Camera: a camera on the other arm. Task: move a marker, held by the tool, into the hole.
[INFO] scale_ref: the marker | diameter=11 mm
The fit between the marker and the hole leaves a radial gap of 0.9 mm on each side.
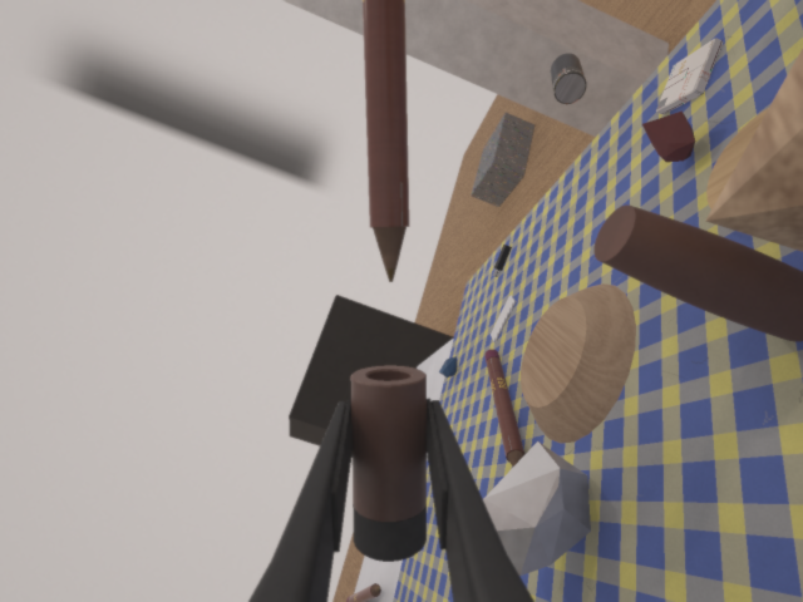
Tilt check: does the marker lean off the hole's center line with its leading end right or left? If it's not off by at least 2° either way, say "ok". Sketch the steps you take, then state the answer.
Leading end at (391, 281)
50 mm back along its center line: (386, 93)
If it were straight, that would be at (389, 96)
The difference has a component of 3.7 px left
At about 3.75 px/mm, that's 3.7 / 3.75 = 1.0 mm
Its back end leans asin(1.0 / 50) = 1° that way, so its leading end points right
=> ok
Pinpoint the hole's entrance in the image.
(388, 374)
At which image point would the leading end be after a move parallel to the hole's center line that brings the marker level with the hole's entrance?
(391, 376)
